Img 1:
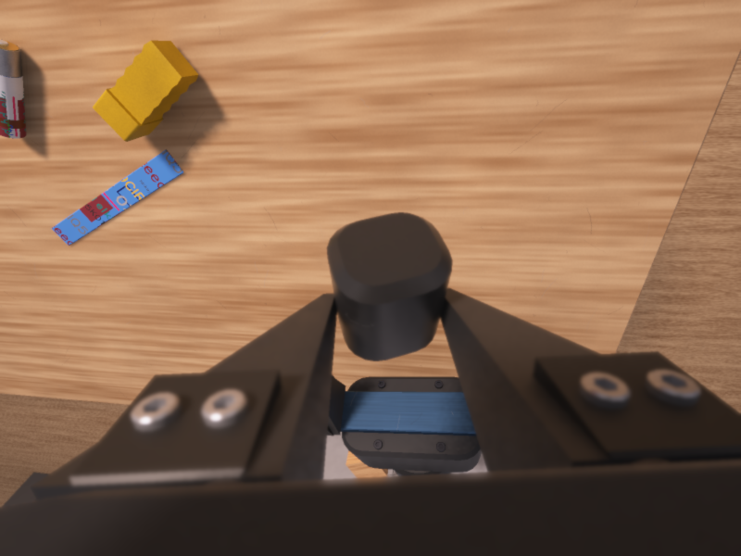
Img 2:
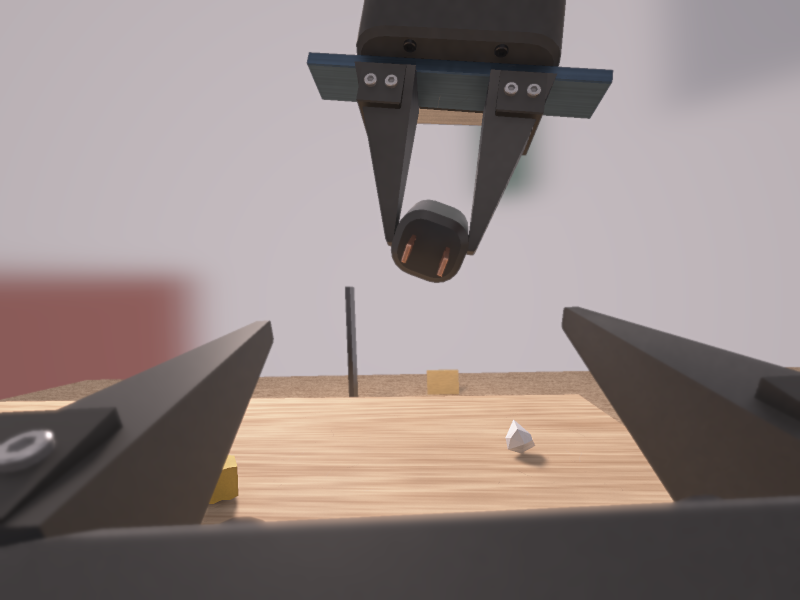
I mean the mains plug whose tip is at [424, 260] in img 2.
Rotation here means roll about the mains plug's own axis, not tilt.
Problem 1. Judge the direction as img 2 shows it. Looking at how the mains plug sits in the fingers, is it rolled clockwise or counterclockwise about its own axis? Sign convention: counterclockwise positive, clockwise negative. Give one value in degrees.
-14

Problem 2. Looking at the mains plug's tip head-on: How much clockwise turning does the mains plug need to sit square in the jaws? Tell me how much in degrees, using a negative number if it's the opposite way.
-14
